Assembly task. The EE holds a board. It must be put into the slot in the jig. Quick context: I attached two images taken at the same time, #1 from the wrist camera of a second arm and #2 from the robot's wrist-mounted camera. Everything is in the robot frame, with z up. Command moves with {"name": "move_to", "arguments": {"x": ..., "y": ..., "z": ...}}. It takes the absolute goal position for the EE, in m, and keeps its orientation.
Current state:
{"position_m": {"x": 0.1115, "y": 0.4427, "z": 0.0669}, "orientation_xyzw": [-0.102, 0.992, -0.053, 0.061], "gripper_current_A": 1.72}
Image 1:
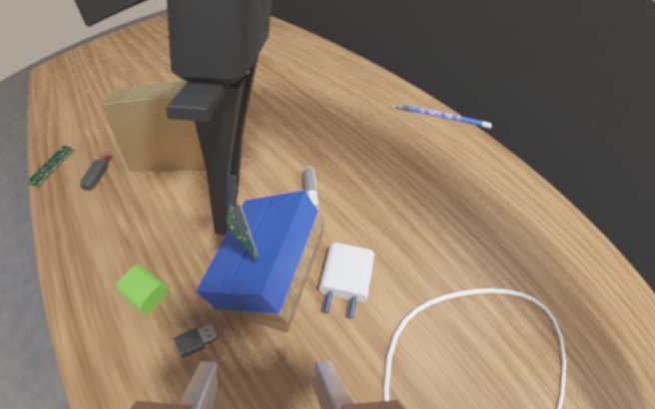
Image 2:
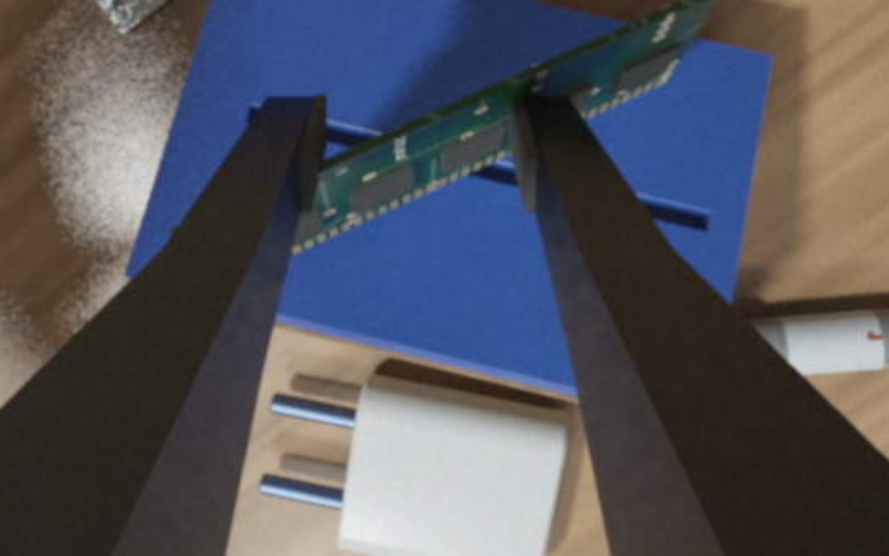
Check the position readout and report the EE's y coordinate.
0.4427
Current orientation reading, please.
[-0.102, 0.992, -0.053, 0.061]
